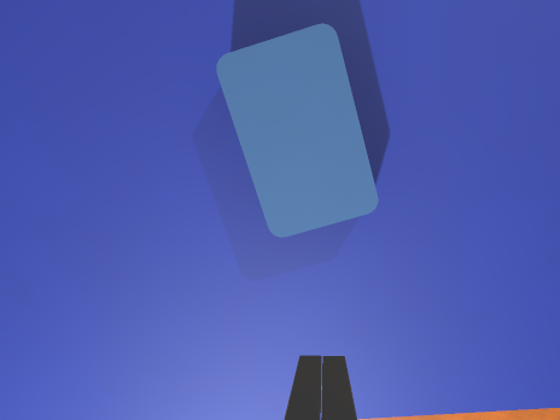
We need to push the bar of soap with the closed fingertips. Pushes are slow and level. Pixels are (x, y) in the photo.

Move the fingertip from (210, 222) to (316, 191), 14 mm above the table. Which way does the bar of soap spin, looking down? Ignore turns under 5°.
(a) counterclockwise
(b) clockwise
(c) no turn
a
